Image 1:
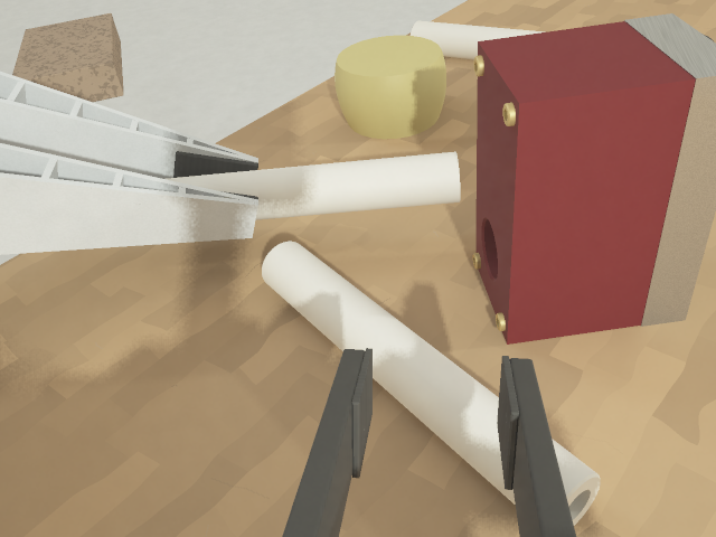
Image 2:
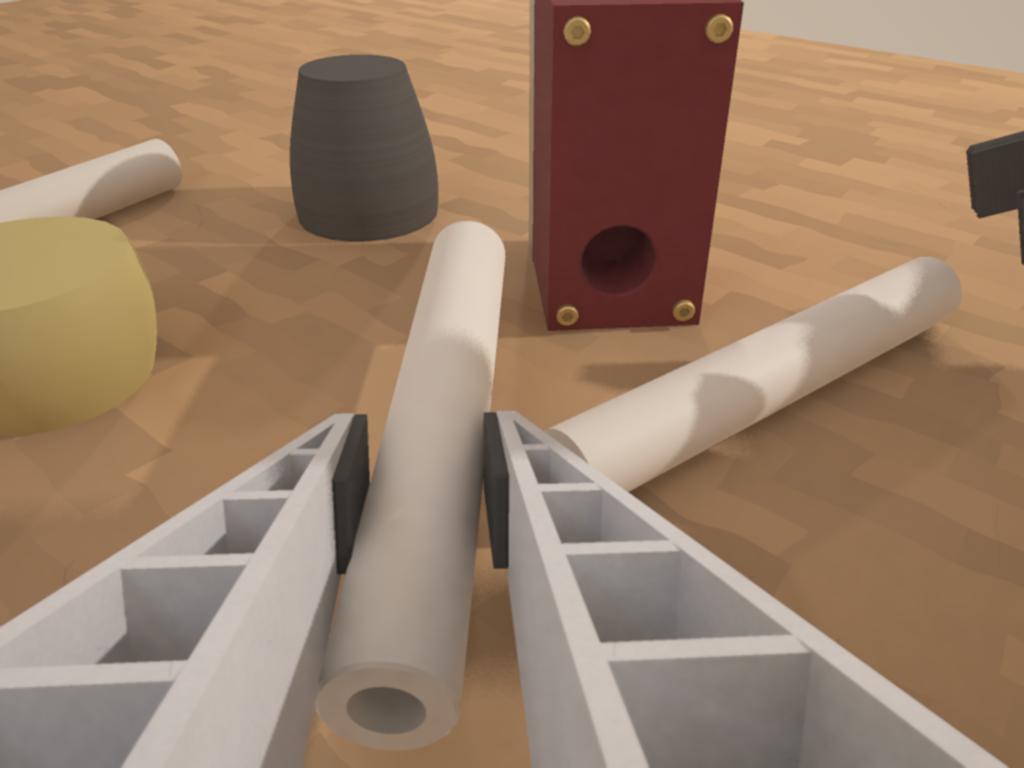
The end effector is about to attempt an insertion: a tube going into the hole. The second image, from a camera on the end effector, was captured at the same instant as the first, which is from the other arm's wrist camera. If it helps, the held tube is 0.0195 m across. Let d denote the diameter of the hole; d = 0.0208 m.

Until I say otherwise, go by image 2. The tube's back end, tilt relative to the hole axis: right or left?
Left
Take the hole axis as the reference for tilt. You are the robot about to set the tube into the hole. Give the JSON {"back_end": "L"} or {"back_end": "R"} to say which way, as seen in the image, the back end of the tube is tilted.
{"back_end": "L"}
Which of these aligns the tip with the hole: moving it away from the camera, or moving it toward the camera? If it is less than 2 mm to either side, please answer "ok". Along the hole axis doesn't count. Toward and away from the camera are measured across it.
Away
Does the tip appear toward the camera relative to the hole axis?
Yes
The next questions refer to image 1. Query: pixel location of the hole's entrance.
(489, 249)
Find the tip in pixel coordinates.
(457, 177)
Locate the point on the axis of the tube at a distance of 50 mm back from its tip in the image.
(329, 188)
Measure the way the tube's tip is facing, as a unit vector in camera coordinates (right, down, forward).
[0.99, -0.08, -0.07]
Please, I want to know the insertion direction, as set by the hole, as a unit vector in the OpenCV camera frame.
[0.99, -0.14, 0.01]
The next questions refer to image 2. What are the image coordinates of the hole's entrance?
(618, 261)
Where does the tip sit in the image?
(468, 254)
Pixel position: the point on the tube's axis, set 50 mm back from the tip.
(450, 356)
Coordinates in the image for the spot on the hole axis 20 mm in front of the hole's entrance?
(632, 296)
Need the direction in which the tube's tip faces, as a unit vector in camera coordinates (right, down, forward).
[0.03, -0.57, 0.82]
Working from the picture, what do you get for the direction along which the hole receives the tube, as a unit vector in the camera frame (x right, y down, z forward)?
[-0.08, -0.56, 0.82]
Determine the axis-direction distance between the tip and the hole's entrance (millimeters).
2.1 mm
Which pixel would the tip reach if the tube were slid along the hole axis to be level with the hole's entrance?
(468, 251)
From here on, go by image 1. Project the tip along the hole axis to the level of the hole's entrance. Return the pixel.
(463, 176)
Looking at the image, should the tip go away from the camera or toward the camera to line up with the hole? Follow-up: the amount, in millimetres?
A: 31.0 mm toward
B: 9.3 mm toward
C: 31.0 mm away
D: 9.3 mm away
A
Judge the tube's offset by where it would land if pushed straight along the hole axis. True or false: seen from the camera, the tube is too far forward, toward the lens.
False
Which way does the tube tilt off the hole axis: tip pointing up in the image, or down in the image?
Down
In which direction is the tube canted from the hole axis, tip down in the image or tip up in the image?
Down
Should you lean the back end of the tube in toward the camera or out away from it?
toward
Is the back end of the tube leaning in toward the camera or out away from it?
away
